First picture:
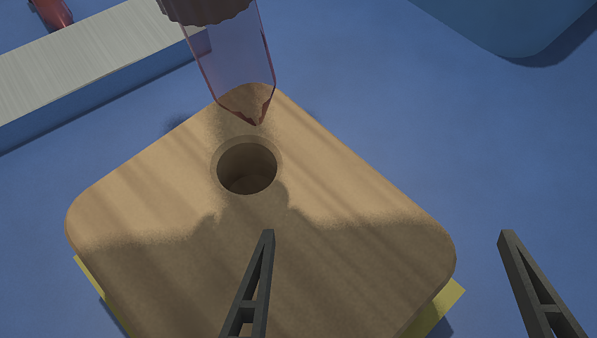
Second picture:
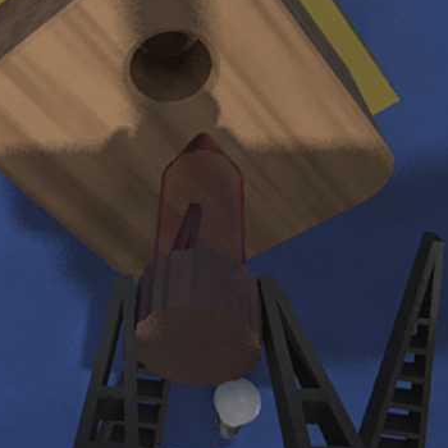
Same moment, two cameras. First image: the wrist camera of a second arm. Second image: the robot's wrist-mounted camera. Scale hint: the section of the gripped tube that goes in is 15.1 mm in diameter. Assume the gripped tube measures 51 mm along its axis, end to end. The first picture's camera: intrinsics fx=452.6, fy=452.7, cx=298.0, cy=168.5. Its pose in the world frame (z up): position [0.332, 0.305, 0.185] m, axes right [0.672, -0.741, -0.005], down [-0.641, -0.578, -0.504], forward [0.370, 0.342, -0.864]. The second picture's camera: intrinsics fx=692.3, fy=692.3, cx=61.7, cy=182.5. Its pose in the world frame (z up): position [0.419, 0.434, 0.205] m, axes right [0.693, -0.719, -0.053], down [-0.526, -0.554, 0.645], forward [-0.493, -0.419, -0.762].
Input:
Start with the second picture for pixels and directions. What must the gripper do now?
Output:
Swing the gripped tube's rear end 7° right, pivoting on its tip. Move the gripped tube 5 mm left and 2 mm toward the camera. Then push it straight in.
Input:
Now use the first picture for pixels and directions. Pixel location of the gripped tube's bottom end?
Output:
[256, 119]
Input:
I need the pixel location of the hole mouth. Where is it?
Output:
[246, 164]
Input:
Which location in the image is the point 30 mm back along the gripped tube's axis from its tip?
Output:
[224, 31]
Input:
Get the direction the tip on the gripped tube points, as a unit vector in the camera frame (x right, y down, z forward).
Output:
[0.13, 0.49, 0.86]
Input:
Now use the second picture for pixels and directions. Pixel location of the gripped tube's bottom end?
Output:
[203, 140]
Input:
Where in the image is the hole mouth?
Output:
[170, 72]
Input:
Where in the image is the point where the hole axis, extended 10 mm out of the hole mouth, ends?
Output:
[173, 96]
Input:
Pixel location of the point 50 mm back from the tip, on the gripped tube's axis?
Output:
[195, 342]
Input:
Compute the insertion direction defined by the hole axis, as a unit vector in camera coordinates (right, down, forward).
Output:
[0.05, -0.64, 0.76]
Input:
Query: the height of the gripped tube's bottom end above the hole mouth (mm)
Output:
24 mm
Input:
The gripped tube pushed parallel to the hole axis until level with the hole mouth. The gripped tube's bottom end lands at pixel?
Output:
[192, 77]
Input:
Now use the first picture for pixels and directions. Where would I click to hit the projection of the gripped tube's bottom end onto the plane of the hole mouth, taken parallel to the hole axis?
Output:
[263, 167]
